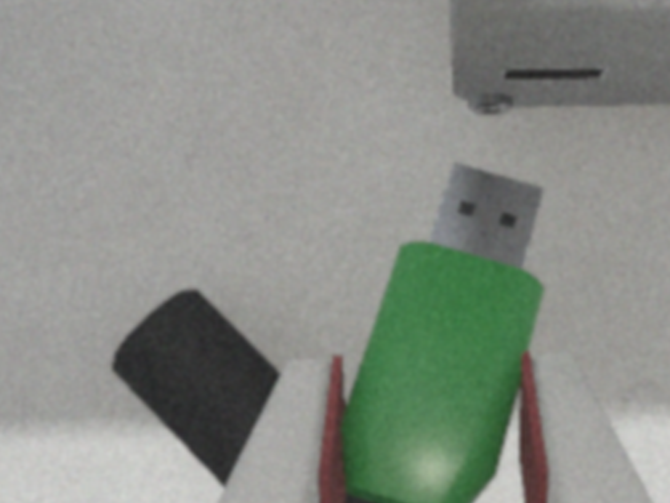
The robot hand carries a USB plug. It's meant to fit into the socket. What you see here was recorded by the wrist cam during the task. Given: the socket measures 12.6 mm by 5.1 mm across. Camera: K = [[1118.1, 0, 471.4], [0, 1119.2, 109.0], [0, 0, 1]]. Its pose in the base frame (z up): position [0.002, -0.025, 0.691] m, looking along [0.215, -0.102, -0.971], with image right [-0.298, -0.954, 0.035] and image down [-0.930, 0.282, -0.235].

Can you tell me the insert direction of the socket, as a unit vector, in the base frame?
[0.96, -0.27, 0.00]
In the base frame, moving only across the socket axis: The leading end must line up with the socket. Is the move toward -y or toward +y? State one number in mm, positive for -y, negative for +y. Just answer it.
+7.2
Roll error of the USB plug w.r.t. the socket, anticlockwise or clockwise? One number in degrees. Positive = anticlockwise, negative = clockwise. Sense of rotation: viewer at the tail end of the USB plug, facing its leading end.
0
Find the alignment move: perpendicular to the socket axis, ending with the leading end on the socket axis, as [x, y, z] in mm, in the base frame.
[-2.1, -7.2, 1.4]
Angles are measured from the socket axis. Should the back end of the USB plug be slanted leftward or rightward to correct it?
It should be slanted rightward.
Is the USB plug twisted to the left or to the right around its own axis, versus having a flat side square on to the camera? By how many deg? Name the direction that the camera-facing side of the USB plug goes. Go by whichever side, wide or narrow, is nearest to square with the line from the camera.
Left, 2°
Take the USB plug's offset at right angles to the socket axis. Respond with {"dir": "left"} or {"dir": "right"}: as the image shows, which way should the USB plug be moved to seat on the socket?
{"dir": "right"}
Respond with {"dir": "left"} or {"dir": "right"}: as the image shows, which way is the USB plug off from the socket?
{"dir": "left"}
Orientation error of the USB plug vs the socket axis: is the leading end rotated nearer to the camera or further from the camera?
Further
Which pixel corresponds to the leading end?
[497, 181]
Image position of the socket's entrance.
[553, 74]
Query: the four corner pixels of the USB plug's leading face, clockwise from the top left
[453, 161], [545, 187], [541, 201], [451, 175]
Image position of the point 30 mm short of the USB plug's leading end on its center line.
[429, 410]
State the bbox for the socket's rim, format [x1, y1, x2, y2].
[503, 68, 604, 80]
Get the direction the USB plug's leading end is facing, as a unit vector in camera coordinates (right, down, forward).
[0.27, -0.84, 0.46]
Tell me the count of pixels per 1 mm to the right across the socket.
7.8
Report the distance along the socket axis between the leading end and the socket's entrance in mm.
13.6 mm
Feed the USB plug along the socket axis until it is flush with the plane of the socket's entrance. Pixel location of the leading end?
[494, 77]
